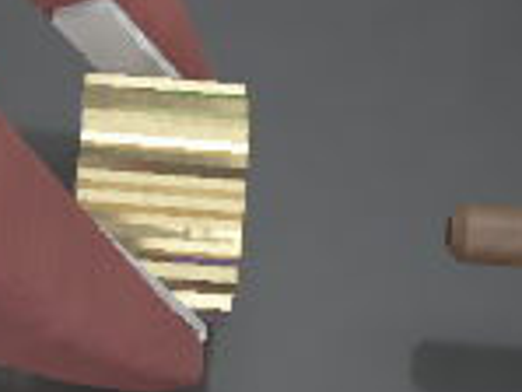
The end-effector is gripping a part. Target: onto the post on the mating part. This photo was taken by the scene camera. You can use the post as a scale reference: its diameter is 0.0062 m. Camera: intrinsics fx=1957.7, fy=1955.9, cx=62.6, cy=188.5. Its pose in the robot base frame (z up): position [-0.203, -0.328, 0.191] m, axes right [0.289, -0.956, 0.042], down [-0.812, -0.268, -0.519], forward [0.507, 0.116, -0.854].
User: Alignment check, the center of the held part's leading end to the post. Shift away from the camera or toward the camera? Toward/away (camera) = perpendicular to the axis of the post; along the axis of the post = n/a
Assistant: Toward
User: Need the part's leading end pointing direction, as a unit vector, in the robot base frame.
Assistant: [0.23, -0.97, 0.00]
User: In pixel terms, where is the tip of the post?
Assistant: (448, 232)
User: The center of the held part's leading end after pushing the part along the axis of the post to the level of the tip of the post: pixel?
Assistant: (443, 219)
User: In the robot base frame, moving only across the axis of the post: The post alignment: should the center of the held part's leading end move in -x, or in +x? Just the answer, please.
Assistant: -x
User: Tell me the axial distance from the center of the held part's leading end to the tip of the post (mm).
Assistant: 22.2
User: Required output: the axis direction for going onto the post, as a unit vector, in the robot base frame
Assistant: [0.23, -0.97, 0.00]
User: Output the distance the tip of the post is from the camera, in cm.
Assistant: 20.7 cm
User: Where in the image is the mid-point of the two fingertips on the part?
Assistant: (185, 229)
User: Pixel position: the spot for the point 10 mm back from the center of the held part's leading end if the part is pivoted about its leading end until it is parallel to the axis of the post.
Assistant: (138, 196)
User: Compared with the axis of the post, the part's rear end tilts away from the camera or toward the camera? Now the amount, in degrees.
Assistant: 0°
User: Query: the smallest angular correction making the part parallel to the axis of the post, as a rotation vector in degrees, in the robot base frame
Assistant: [0, 0, 0]
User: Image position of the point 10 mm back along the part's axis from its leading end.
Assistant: (138, 196)
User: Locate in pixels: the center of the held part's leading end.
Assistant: (233, 203)
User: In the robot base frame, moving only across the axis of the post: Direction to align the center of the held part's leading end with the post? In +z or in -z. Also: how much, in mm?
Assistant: 2.1 mm +z
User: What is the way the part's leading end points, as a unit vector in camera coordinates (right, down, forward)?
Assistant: [1.00, 0.08, 0.00]
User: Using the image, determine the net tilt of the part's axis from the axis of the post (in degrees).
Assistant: 0
